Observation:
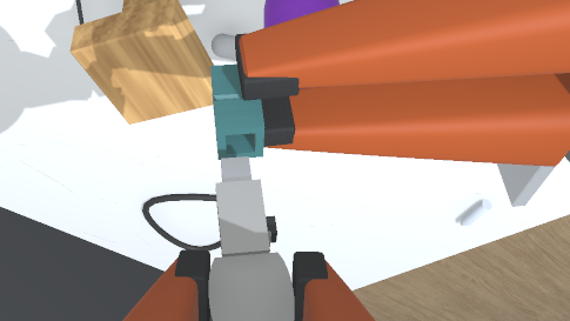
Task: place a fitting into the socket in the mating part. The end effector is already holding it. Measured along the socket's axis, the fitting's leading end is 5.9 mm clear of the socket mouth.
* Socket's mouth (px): (240, 143)
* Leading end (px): (234, 165)
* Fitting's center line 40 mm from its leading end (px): (250, 302)
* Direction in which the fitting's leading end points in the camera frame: [-0.11, -0.92, 0.38]
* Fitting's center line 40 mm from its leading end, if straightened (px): (249, 302)
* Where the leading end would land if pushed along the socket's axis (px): (232, 147)
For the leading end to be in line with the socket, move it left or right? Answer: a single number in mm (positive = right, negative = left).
2.2
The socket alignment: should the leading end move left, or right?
Right
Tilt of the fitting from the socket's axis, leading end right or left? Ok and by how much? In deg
0°
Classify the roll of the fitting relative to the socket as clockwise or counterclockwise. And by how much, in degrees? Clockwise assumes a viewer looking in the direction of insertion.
0°
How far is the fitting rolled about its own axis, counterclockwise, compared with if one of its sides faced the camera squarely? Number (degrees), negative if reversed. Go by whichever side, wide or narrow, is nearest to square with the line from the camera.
-4
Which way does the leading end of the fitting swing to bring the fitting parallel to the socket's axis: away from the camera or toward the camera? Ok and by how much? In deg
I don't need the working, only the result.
Away, 1°
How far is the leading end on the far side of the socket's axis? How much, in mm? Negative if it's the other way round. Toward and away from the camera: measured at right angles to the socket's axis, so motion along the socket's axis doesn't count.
1.1
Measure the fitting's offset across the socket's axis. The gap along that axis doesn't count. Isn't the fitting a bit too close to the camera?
No
